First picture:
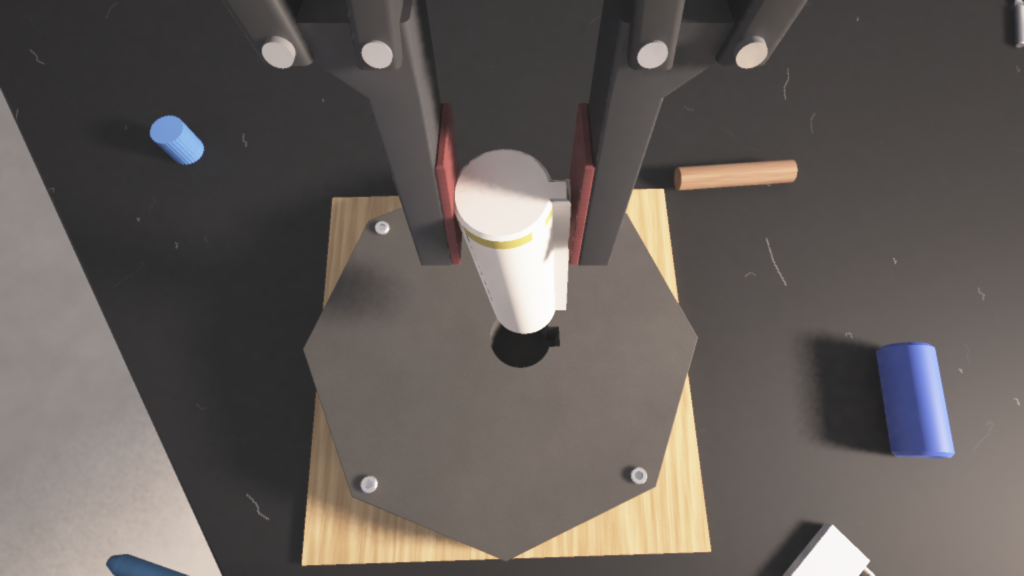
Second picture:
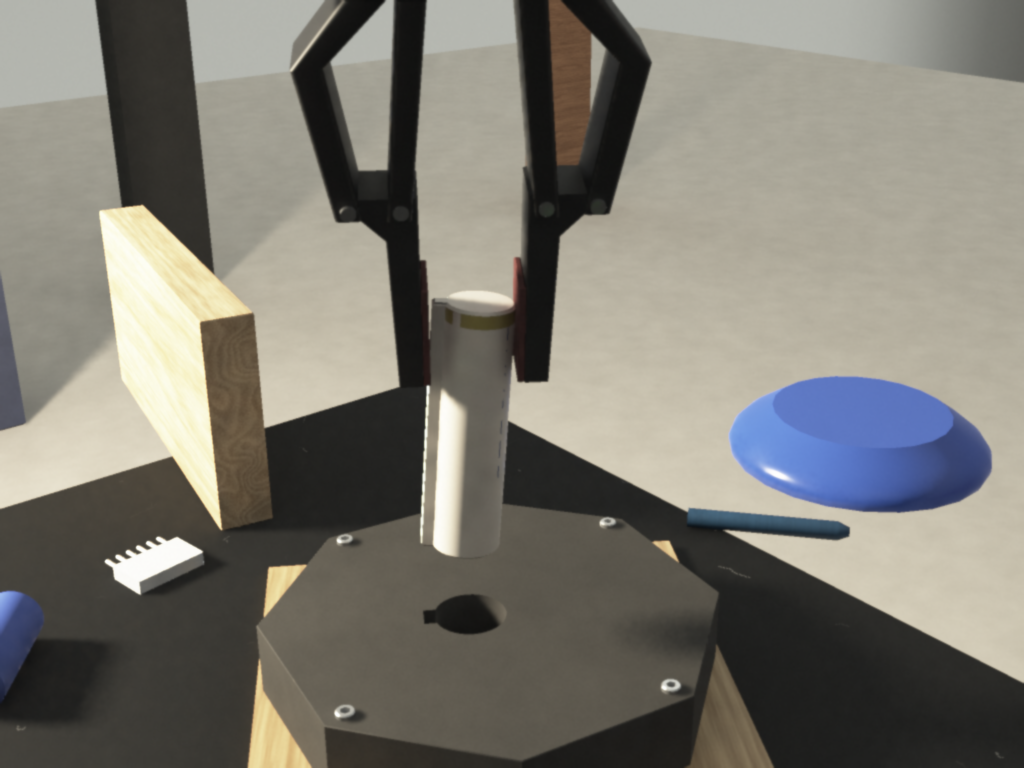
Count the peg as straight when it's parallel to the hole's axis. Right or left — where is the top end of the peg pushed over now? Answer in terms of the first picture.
It is pushed over to the left.
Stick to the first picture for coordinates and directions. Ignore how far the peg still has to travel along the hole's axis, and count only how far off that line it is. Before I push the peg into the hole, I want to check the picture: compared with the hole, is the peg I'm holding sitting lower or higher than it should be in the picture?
higher
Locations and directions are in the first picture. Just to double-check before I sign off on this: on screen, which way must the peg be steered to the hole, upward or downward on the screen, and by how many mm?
Downward, 5 mm
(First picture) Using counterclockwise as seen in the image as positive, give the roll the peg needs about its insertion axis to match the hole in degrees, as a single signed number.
2
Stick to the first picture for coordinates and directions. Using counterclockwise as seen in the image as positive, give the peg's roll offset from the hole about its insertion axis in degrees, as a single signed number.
-2
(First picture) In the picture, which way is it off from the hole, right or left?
right
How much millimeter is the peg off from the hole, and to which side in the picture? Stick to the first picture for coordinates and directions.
1 mm to the right
